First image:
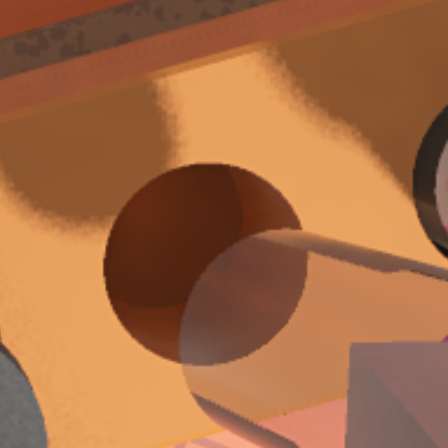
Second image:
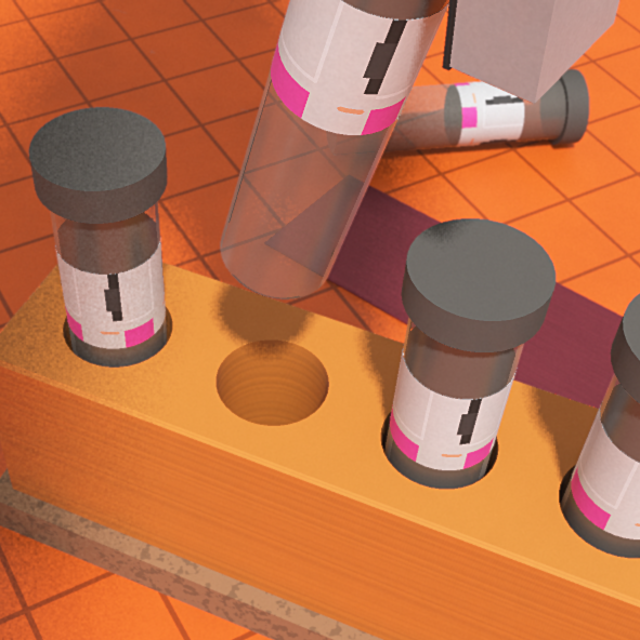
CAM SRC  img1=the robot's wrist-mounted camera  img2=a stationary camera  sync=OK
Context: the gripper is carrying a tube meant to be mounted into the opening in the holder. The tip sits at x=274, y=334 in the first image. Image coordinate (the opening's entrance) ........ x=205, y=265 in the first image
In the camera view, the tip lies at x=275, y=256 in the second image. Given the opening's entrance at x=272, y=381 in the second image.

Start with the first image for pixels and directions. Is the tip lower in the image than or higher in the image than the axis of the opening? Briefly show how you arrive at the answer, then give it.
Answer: Tip at x=274, y=334, opening at x=205, y=265
Gap along the axis ≈ 37.3 mm
Pushed straight in, it lands at x=206, y=274
Its miss has a component of 9.1 px toward the bottom of the picture
Scale that way ≈ 8.36 px/mm
Offset = 9.1 / 8.36 = 1.1 mm
So: Lower
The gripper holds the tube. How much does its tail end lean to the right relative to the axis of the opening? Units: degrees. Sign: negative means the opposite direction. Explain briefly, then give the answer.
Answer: Tip at x=274, y=334
10 mm back along its center line: x=321, y=352
If it were straight, that would be at x=296, y=354
The difference has a component of 25.4 px to the right
At about 10.48 px/mm, that's 25.4 / 10.48 = 2.4 mm
Its tail end leans asin(2.4 / 10) = 14° that way, so its tip points to the left
So: 14
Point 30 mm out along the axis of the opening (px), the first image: x=258, y=310
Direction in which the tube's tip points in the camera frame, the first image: [-0.28, -0.19, 0.94]
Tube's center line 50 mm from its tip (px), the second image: x=349, y=51
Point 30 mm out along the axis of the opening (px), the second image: x=277, y=280
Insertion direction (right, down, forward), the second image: [-0.03, 0.65, 0.76]
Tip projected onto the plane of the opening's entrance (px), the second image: x=269, y=384
